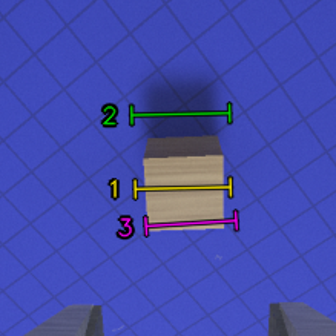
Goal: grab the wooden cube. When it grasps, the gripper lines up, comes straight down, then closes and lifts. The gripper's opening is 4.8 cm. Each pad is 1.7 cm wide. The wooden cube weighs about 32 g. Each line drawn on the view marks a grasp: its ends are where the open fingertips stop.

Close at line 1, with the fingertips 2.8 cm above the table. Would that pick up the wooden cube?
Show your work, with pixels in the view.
Open fingertips: [135, 189] and [230, 187]
Way in: clear.
The fingers overlap it by 1.0 cm from their tips.
Width at the pads: 3.7 cm
Once gripped, the pads press on it head-on.
Weight: about 32 g
Center of mass: [184, 181], 0.1 cm horizontally from the middle of where it's gripped
The pads can hold that.
Answer: Yes
